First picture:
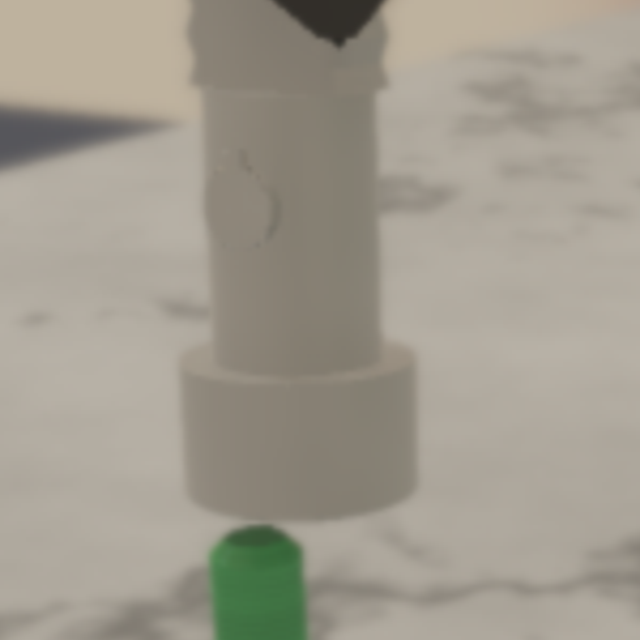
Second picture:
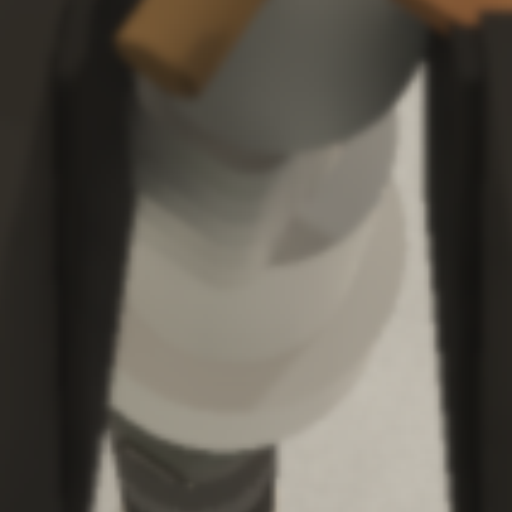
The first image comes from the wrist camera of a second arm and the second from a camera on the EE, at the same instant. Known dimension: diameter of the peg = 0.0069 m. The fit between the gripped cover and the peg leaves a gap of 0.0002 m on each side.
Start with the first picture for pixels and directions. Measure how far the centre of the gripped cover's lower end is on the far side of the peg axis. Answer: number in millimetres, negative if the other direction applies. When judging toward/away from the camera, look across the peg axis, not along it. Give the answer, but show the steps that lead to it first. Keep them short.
The first picture: bottom at [302, 489], peg at [254, 535]
The second picture: bottom at [225, 285], peg at [178, 232]
Let g be the gap along the axis, d the offset away from the first picture's camera, and s the offset to the right in the first picture
s ≈ 3.6 mm
In the first picture it looks 3.1 mm out along the axis: 0.93 g + 0.35 d = 3.1
In the second picture it looks 2.2 mm across the axis (right is positive): 1.0 d - 0.04 s = 2.2
Solving: g = 2.5 mm, d = 2.3 mm
=> 2.3
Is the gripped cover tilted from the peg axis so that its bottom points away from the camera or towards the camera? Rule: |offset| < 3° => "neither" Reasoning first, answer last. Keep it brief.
If it were straight, the gripped cover would be seen about 70° from end-on
It's seen about 74° from end-on
Its rear end leans 74 - 70 = 4° away from the camera, so its bottom points towards the camera
=> Towards
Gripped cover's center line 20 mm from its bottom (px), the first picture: [292, 215]
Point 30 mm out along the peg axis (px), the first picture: [227, 117]
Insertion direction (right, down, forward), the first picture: [0.01, 0.93, 0.37]
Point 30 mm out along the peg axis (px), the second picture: [164, 48]
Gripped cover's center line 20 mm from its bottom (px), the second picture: [247, 182]
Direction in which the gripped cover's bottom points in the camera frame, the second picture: [-0.08, 0.46, 0.89]
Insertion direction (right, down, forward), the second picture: [-0.02, 0.47, 0.88]
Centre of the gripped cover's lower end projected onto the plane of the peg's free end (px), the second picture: [225, 297]
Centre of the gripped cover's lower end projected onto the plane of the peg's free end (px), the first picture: [304, 521]
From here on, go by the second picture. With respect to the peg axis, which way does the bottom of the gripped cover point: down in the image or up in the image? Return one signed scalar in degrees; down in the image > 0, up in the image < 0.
-1
